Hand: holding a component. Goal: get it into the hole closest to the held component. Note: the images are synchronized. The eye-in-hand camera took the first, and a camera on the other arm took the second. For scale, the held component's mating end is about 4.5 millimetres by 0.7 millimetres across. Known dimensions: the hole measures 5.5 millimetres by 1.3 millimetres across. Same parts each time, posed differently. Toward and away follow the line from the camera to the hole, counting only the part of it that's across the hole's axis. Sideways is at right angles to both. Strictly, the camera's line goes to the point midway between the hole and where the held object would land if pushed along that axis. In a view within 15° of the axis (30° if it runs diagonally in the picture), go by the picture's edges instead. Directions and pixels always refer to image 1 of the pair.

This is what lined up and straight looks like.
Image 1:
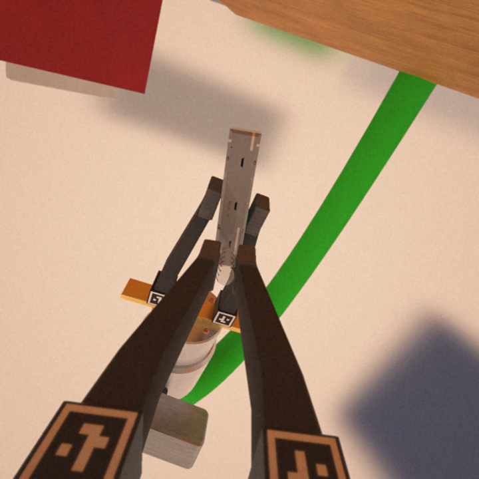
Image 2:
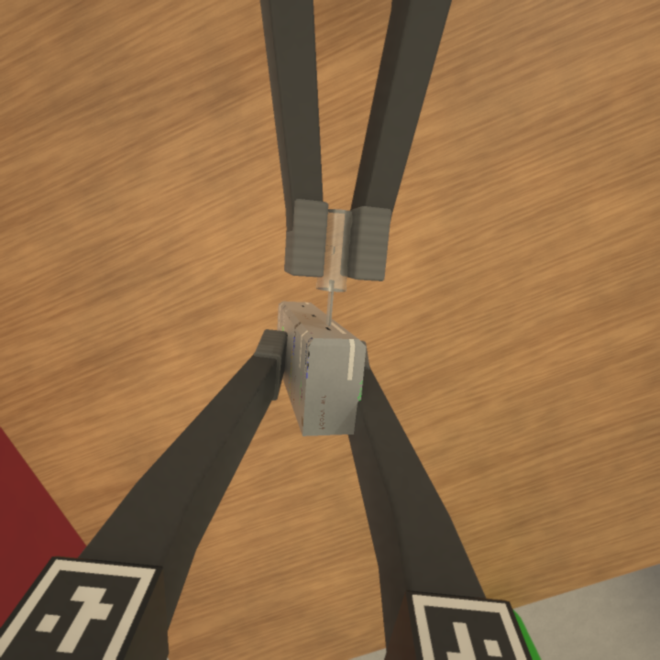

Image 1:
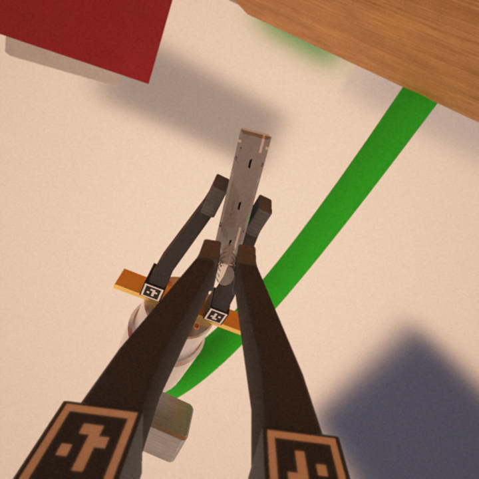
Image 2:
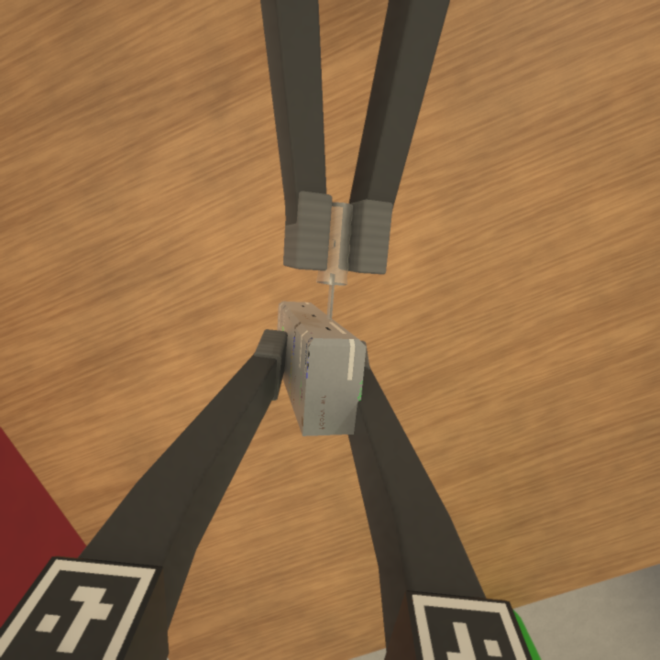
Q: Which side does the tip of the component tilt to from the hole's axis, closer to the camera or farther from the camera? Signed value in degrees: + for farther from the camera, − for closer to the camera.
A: 0
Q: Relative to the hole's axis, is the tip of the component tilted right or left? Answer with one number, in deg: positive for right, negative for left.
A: 0
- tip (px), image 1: (229, 245)
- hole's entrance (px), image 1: (229, 243)
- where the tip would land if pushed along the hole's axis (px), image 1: (230, 243)
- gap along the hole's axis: 3.2 mm

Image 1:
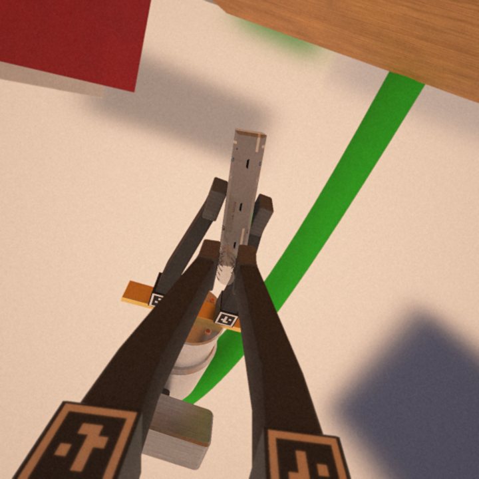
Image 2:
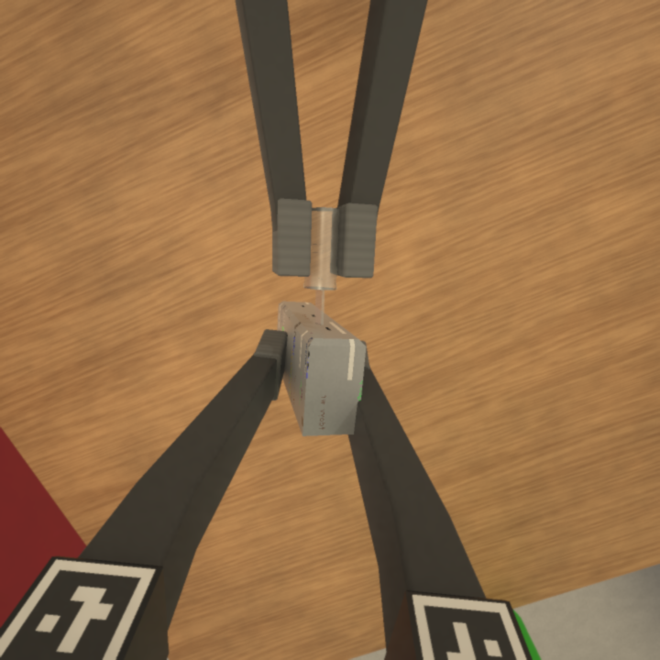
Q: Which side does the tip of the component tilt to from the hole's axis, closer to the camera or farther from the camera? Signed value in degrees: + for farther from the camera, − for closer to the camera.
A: 1
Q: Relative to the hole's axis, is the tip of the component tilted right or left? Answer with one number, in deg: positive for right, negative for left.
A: 2
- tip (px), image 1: (229, 245)
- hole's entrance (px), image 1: (234, 245)
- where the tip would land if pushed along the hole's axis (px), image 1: (229, 244)
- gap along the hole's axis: 1.5 mm

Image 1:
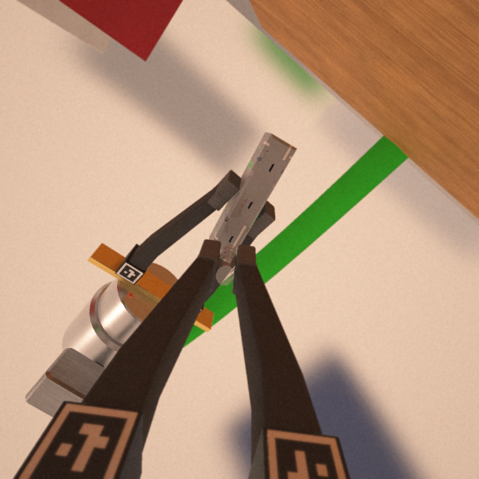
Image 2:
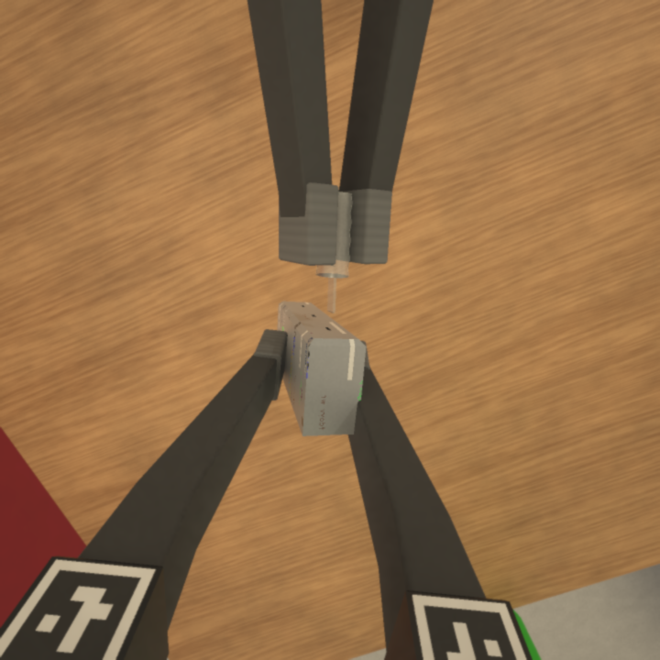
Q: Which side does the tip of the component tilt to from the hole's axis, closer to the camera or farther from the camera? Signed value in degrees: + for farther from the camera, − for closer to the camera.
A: -1
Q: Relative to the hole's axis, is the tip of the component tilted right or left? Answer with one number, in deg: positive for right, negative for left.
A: 4
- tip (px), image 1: (229, 245)
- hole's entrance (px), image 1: (230, 239)
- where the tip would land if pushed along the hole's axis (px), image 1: (229, 241)
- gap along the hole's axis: 5.9 mm

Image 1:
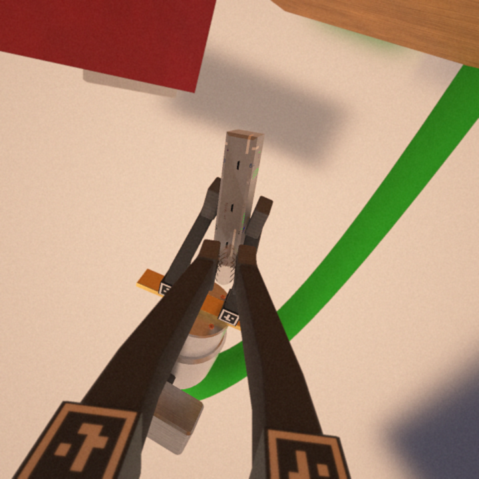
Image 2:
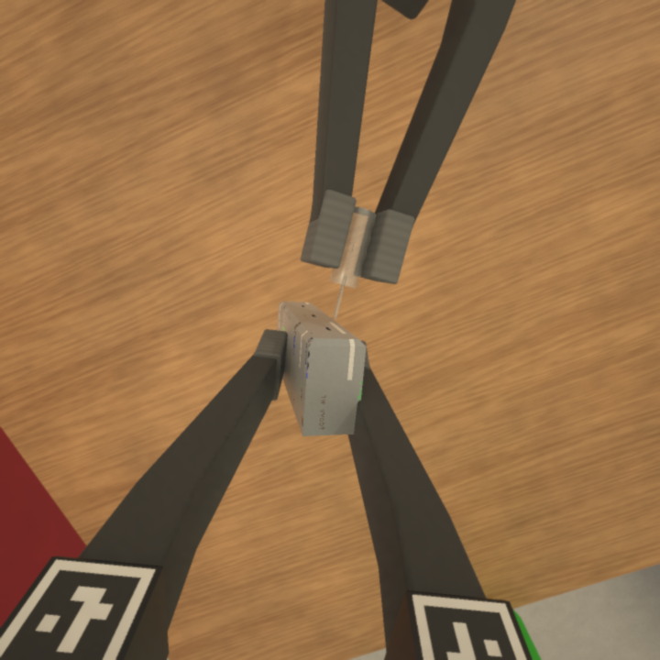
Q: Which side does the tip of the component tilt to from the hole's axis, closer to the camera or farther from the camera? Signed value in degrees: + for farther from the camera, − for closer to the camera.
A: 6
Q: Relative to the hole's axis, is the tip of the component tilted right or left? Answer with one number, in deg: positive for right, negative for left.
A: -9
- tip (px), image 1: (229, 245)
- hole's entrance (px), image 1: (226, 245)
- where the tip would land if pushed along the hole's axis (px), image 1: (230, 243)
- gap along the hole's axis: 3.0 mm
